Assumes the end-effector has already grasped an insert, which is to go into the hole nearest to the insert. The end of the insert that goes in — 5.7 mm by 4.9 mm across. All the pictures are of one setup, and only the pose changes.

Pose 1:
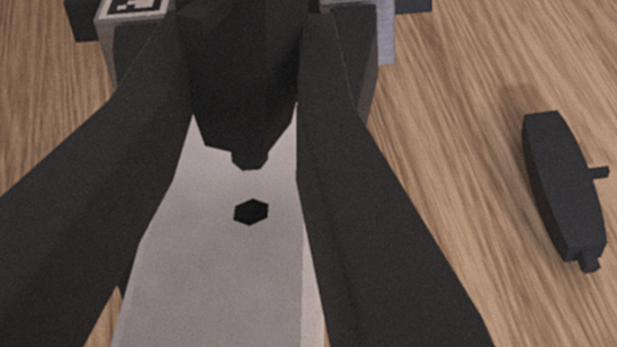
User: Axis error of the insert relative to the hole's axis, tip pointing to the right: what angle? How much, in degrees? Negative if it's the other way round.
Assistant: -6.4
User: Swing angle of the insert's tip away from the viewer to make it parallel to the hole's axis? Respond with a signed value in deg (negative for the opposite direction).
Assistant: 3.6
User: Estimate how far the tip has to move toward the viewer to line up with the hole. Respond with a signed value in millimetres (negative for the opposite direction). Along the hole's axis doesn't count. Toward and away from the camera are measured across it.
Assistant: 3.9

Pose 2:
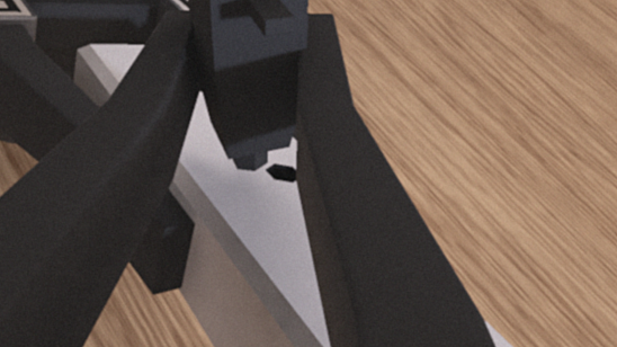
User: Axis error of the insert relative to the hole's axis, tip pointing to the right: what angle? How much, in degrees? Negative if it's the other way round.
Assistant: 11.2
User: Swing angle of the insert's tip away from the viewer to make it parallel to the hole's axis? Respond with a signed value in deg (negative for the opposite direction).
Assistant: -7.9
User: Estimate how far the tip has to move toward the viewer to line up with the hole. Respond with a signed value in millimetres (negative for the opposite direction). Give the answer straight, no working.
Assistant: -4.2

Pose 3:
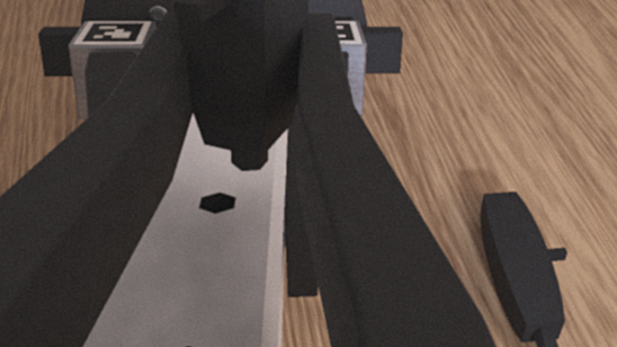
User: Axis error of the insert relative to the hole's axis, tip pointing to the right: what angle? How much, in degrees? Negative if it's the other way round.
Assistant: 0.5
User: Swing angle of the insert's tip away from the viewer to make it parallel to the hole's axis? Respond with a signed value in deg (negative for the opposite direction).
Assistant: -2.6
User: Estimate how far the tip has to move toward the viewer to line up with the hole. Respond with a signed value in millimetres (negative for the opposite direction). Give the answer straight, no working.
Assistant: 2.0

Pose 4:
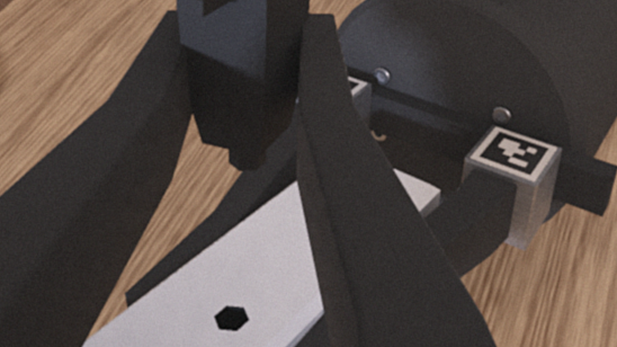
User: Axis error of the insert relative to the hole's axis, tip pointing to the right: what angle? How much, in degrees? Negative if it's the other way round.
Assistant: -1.4
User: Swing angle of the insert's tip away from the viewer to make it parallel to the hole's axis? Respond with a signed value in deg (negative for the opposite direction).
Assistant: 4.4
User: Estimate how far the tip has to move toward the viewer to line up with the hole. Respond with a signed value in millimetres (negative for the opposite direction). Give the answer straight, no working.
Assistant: 2.1

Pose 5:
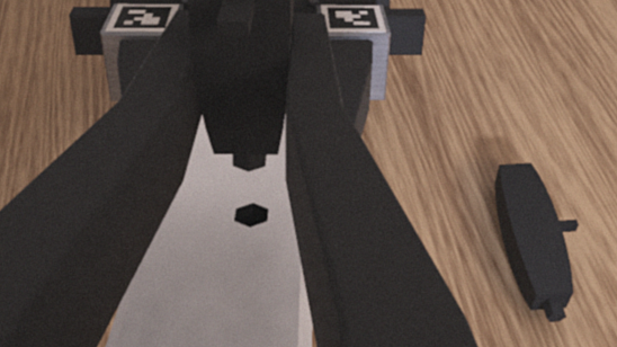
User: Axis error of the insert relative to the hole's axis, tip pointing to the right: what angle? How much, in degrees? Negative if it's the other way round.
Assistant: 0.0
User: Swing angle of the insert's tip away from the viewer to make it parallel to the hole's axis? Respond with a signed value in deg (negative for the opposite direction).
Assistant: 0.0
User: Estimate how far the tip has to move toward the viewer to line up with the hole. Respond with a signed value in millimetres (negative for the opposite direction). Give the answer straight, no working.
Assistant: 0.0
